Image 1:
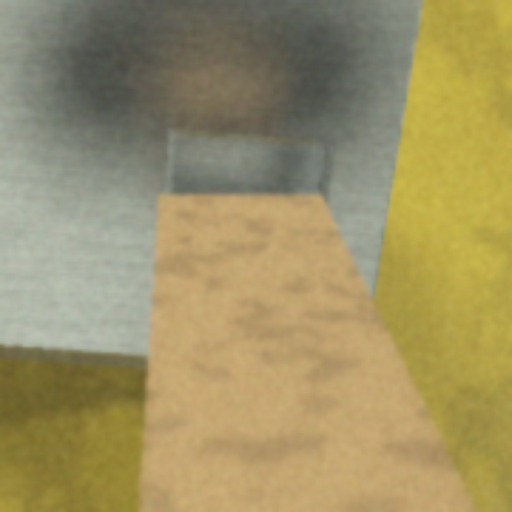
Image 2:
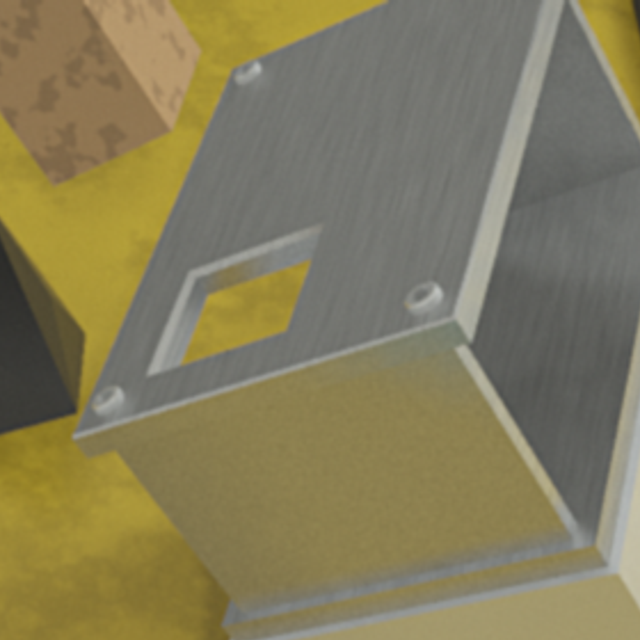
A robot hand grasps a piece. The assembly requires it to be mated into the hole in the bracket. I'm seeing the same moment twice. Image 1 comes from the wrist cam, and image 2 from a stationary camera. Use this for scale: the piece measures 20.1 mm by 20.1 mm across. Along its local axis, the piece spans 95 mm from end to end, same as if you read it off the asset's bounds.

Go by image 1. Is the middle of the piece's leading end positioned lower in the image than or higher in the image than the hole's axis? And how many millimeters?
0.9 mm higher
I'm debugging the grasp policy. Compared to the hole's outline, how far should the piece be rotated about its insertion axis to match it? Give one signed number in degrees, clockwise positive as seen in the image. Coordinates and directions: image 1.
4°
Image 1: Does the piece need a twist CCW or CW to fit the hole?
It needs a 4° twist CW.
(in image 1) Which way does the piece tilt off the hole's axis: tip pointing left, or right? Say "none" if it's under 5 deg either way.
none
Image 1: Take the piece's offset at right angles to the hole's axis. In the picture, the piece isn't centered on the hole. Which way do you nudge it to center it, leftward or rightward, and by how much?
Rightward, 2.6 mm
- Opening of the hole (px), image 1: (244, 219)
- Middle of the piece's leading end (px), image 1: (237, 274)
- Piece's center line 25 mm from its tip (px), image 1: (248, 340)
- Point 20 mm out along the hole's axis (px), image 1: (252, 255)
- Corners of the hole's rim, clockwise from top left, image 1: (175, 135), (329, 148), (308, 298), (164, 287)
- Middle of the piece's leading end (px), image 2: (127, 118)
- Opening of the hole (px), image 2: (235, 299)
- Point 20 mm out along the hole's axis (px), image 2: (163, 197)
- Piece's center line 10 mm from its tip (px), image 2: (88, 61)
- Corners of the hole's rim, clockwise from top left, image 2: (192, 273), (318, 227), (282, 328), (152, 370)
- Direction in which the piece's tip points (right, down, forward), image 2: [0.57, 0.63, 0.53]
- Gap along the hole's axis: 32.0 mm
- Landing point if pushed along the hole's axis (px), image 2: (243, 286)
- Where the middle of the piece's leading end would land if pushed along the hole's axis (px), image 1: (227, 214)
